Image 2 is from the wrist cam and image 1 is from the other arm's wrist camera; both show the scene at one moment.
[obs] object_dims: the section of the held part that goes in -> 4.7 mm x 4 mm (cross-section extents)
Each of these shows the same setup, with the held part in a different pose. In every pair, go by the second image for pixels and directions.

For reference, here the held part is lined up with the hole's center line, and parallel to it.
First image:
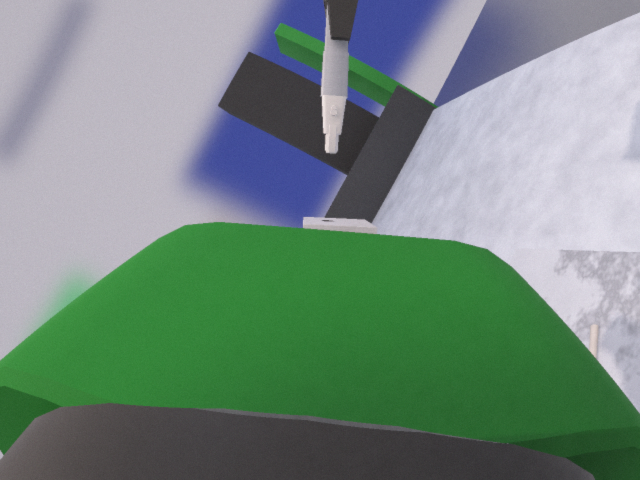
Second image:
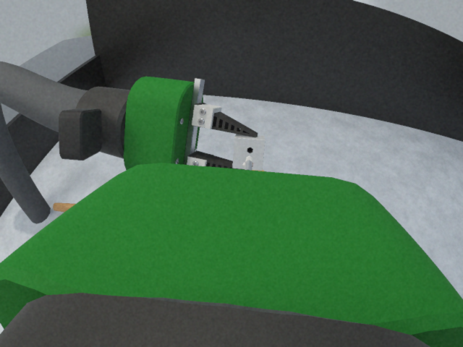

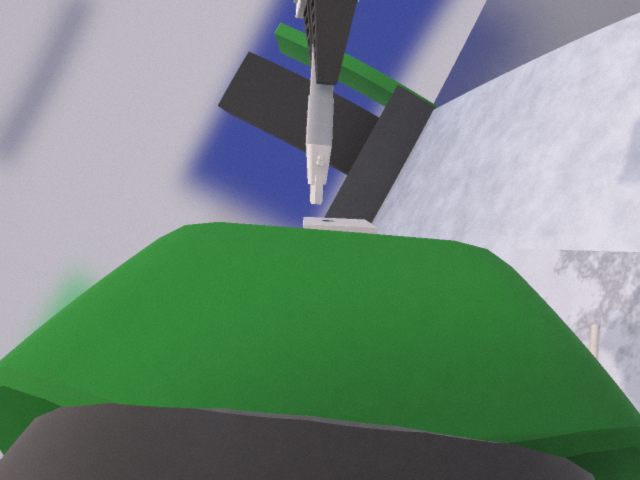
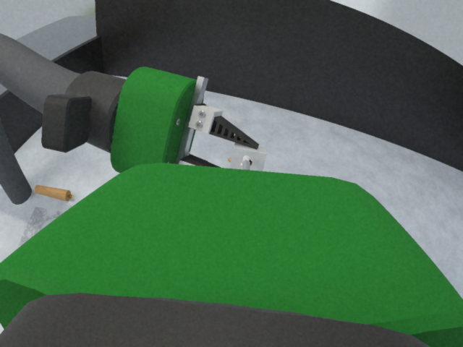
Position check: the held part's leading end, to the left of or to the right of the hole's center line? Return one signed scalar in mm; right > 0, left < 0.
-2.0
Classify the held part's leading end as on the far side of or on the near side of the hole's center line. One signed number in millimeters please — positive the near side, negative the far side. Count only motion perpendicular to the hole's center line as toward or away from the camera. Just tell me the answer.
+5.0
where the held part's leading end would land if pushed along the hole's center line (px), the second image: [246, 155]
